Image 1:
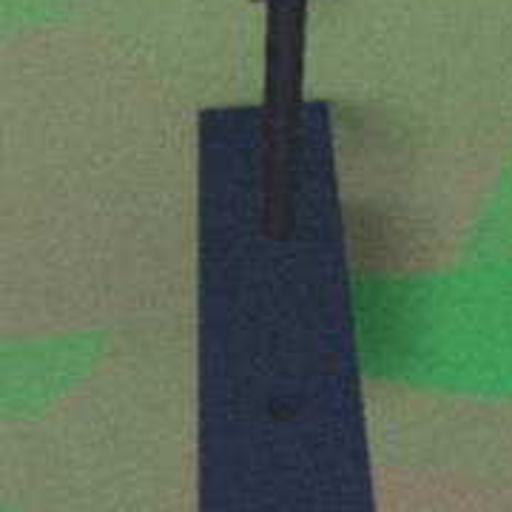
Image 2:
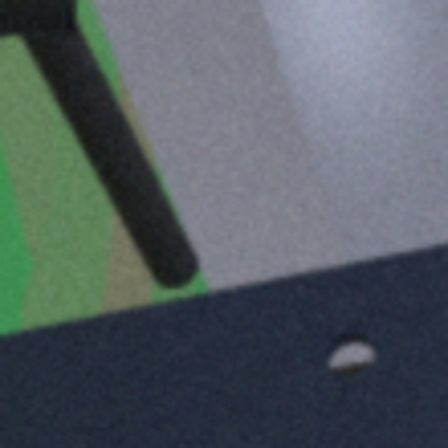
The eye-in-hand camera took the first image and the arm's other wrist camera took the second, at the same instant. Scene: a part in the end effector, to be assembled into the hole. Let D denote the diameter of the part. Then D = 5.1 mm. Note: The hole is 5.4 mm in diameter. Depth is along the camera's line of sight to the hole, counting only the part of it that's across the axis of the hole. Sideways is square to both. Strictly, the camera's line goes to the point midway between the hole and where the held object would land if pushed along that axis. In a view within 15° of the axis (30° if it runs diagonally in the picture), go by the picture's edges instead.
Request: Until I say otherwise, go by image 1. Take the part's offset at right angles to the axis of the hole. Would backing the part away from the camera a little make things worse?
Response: Yes
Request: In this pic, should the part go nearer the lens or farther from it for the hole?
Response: Nearer
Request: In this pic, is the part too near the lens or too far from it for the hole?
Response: Too far
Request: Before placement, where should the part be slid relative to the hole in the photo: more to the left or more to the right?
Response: It should be slid more to the left.
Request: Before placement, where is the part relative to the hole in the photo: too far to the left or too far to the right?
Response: It's too far to the right.
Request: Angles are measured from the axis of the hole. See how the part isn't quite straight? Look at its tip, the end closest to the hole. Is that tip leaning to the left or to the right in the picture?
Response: Left
